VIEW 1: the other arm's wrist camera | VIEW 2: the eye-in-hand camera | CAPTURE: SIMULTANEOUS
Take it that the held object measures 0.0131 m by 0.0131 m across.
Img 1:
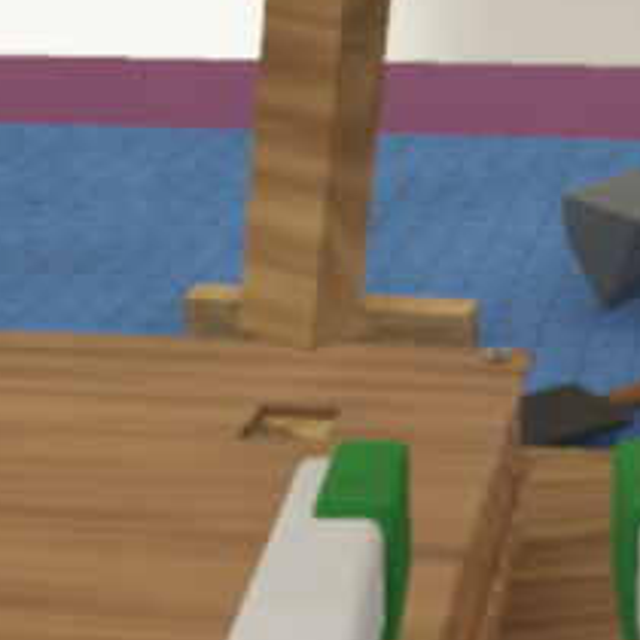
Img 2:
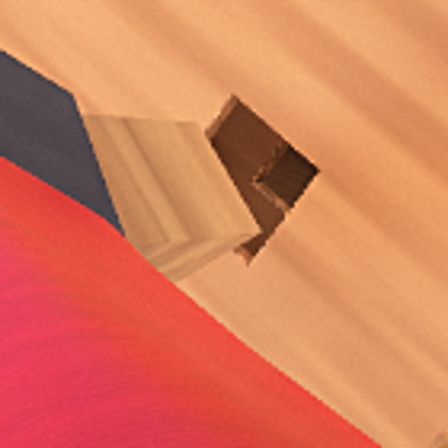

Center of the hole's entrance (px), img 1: (290, 423)
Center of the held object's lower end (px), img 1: (298, 335)
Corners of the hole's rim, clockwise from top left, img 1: (260, 404), (341, 408), (321, 443), (236, 439)
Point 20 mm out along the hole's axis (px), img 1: (279, 303)
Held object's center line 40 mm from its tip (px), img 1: (322, 66)
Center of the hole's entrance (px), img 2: (240, 178)
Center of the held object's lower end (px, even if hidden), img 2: (179, 208)
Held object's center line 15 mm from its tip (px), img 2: (124, 212)
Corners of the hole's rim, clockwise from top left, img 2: (232, 94), (319, 170), (248, 263), (167, 186)
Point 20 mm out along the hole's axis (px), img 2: (143, 182)
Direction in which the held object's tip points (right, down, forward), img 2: [0.52, 0.01, 0.85]
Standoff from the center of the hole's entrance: 0.0154 m
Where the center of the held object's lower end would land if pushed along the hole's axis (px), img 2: (252, 204)
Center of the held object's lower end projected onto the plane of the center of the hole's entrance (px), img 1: (306, 427)
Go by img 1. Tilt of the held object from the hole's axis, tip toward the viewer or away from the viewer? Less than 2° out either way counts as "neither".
Toward
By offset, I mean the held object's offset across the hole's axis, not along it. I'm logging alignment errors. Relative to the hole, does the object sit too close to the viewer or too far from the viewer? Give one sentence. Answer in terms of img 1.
It sits too close to the viewer.
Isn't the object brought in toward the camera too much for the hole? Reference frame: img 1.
Yes
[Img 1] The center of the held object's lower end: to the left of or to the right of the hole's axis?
Right
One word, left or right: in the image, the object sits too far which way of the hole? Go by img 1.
right
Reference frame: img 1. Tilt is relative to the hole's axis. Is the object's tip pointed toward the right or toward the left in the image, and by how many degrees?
Toward the left, 9°
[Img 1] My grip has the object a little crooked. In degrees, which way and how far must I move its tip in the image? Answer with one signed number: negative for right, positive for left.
-9°
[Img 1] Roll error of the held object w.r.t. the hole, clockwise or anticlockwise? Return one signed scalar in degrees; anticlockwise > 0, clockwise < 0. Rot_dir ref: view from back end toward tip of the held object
-19
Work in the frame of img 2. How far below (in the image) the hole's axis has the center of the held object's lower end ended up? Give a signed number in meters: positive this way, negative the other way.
0.0029
